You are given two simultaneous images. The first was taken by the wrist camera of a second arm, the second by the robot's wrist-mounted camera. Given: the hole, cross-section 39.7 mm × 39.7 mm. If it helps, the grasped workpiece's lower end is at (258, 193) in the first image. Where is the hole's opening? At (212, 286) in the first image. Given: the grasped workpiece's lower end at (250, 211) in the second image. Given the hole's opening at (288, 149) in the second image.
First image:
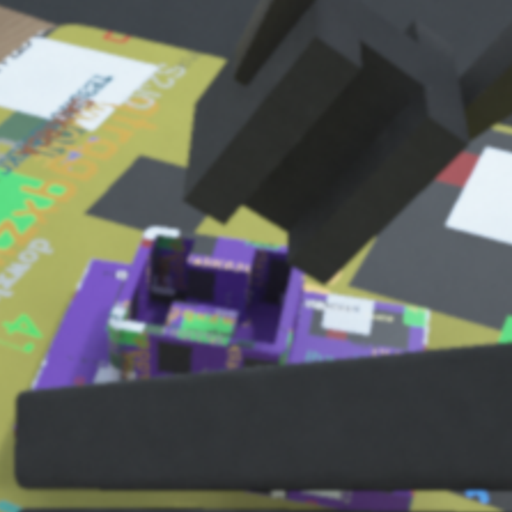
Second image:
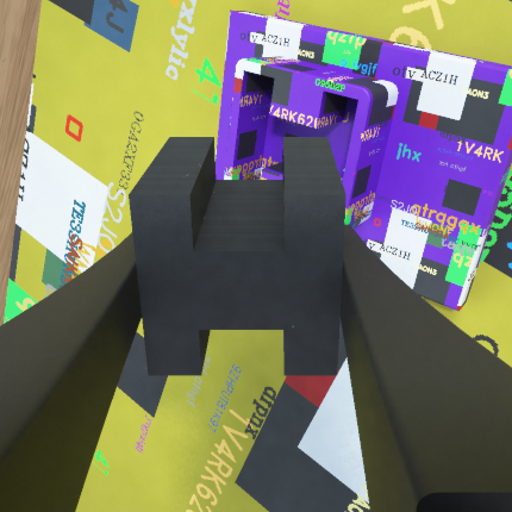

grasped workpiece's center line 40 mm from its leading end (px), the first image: (373, 61)
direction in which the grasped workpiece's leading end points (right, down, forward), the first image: [-0.54, 0.50, 0.68]
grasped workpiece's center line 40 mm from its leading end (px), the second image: (241, 279)
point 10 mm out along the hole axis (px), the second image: (271, 154)
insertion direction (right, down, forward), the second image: [0.53, -0.31, 0.79]
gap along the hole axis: 34.8 mm
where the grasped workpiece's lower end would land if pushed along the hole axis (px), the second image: (313, 183)
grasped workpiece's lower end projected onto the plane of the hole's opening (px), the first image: (246, 310)

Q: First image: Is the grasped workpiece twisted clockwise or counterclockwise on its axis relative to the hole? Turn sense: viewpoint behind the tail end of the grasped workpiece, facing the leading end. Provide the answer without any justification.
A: counterclockwise

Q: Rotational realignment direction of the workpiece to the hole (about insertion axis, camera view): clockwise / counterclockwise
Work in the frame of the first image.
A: clockwise

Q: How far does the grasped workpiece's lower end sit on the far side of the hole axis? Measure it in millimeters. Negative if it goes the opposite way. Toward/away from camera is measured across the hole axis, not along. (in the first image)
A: -9.4

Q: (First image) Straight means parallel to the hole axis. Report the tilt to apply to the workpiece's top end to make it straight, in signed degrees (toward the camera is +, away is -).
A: -3°

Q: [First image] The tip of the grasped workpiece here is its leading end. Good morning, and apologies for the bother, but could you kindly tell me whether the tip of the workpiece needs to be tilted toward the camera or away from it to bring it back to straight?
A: Toward

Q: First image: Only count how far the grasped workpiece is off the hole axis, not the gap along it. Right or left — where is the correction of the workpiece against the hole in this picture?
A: Left
